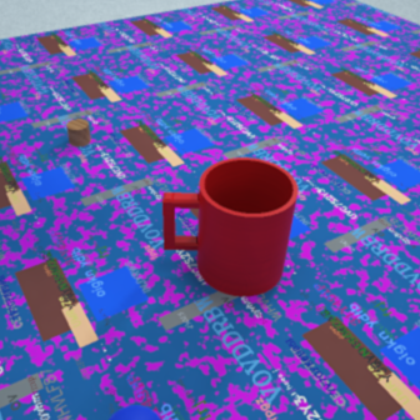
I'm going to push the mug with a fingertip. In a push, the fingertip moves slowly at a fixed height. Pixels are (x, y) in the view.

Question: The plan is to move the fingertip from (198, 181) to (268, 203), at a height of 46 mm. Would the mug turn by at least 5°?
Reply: Yes

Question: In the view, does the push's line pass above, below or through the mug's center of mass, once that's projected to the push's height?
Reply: Above it

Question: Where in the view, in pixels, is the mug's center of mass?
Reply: (235, 232)

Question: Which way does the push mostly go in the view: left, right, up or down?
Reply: right
